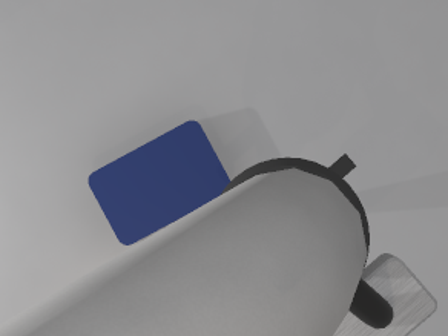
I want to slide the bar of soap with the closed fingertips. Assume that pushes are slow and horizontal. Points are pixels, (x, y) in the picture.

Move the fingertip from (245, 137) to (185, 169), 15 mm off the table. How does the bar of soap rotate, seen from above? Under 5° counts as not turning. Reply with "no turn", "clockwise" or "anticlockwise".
no turn

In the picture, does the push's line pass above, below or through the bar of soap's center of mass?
Through it

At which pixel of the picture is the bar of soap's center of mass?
(160, 182)

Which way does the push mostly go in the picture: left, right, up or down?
left
